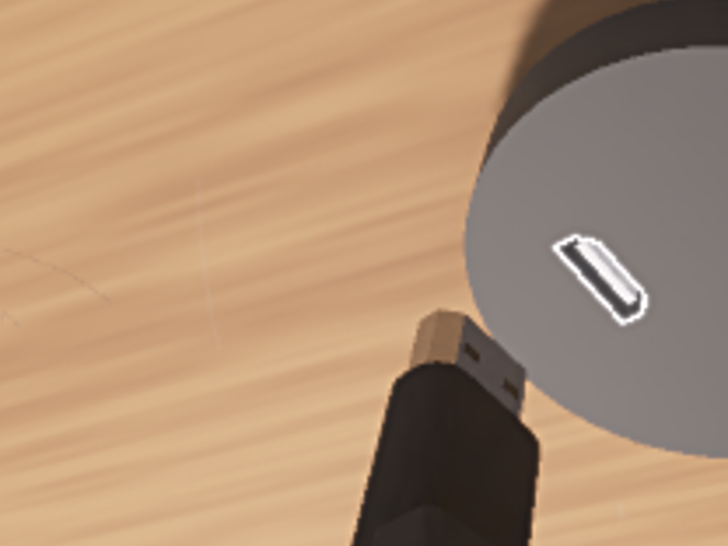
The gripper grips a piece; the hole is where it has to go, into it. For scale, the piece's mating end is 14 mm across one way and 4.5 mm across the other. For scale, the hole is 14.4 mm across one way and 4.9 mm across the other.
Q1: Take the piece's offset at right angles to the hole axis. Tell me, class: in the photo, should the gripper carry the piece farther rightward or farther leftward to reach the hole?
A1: It should carry it farther rightward.
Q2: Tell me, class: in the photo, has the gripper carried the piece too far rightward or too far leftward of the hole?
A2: It has carried it too far leftward.
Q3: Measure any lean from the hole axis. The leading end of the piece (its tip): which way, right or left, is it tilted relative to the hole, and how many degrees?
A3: Left, 3°
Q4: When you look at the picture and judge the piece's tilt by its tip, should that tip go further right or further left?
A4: The tip should go further right.
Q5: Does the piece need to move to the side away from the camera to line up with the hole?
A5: Yes
